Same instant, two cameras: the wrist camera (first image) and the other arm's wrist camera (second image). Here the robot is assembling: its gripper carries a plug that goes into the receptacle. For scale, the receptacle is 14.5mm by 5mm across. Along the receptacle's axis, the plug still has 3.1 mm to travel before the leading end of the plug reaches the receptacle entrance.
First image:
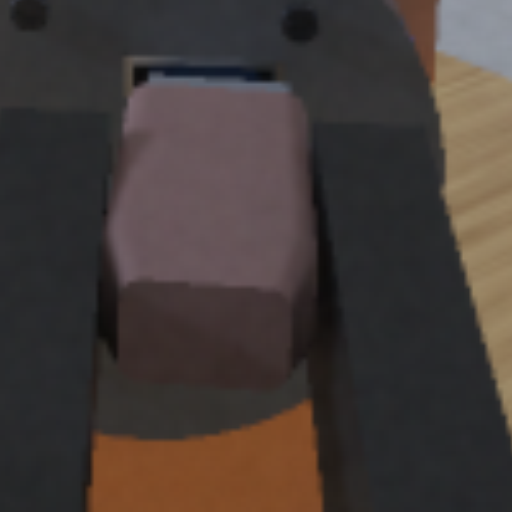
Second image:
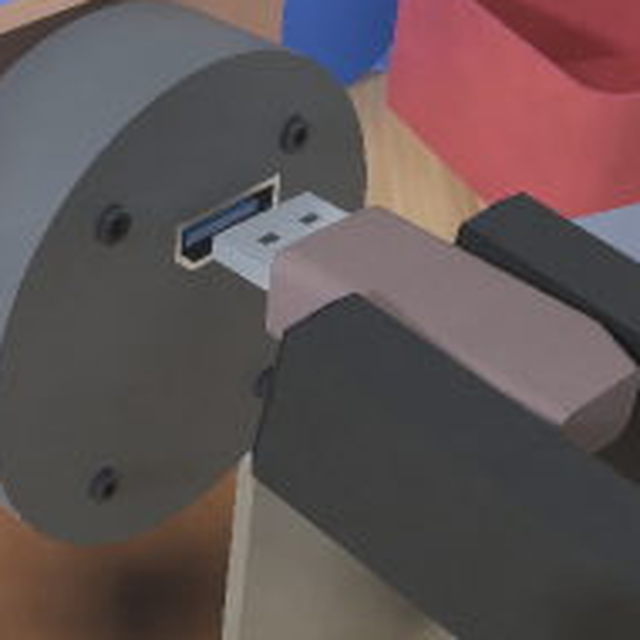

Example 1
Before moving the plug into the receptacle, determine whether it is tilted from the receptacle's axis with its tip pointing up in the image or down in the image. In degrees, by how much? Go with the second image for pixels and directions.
Up, 2.1°
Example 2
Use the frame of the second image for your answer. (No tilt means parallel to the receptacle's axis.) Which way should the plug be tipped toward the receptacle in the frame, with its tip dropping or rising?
dropping
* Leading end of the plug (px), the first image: (217, 99)
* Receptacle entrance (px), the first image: (203, 89)
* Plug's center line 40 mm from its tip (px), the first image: (205, 318)
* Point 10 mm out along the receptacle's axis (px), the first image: (206, 131)
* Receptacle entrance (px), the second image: (227, 225)
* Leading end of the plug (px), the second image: (258, 230)
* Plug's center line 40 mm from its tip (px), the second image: (573, 413)
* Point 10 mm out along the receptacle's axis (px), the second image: (299, 263)
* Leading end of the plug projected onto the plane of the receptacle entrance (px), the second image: (236, 218)
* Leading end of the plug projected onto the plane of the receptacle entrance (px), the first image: (216, 87)
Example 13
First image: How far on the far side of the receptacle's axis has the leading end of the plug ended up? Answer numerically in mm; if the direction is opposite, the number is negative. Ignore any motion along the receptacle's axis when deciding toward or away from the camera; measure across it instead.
-0.2
